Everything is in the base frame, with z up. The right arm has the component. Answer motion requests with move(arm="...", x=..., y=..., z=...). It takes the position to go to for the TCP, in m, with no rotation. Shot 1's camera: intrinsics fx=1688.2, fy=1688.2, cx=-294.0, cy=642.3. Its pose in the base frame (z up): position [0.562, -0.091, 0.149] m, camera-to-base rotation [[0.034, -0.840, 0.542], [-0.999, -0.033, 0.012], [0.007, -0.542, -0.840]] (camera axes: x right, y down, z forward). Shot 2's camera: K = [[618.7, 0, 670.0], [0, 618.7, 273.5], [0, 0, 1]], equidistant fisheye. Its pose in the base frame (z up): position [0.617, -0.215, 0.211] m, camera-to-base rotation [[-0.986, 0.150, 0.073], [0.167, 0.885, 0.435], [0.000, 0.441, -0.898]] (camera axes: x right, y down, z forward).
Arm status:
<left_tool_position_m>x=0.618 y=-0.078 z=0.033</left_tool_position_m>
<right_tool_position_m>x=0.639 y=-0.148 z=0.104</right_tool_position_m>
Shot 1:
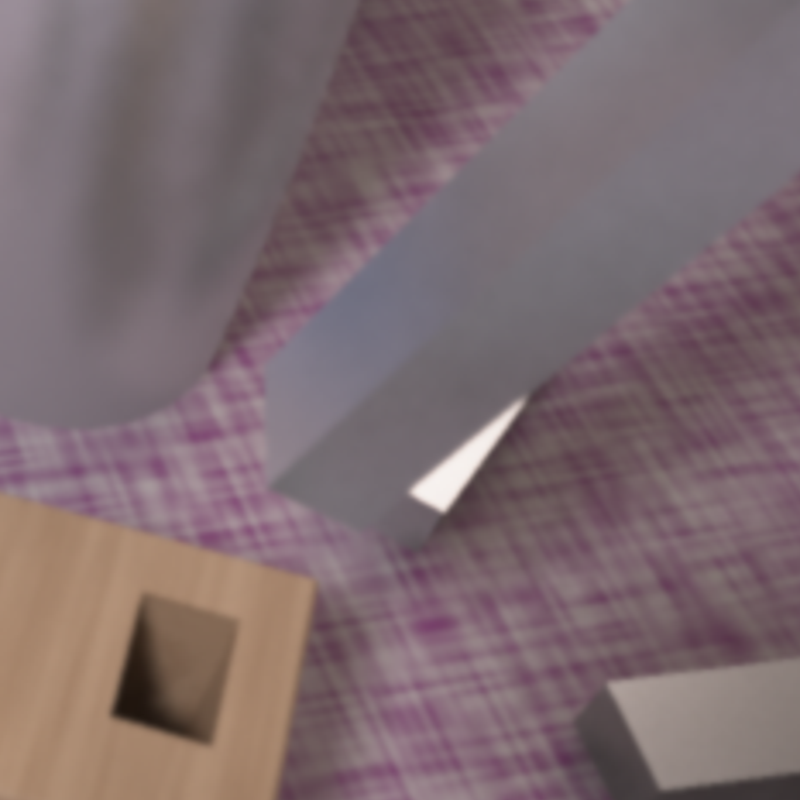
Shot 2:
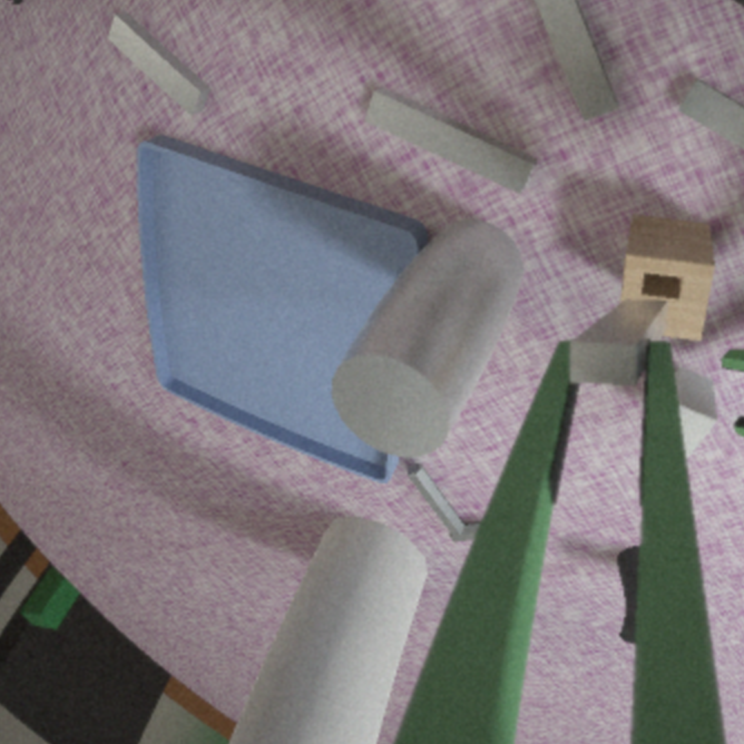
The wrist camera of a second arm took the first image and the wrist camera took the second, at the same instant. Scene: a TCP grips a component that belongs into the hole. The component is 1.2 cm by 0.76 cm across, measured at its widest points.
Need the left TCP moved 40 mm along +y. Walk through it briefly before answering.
Now at x=0.618 y=-0.078 z=0.033
Move by x=0.000 y=0.040 z=0.000
x: 0.618 + 0.000 = 0.618
y: -0.078 + 0.040 = -0.038
z: 0.033 + 0.000 = 0.033
Answer: move(arm="left", x=0.618, y=-0.038, z=0.033)
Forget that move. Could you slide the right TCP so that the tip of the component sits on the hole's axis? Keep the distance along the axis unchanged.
move(arm="right", x=0.636, y=-0.144, z=0.104)
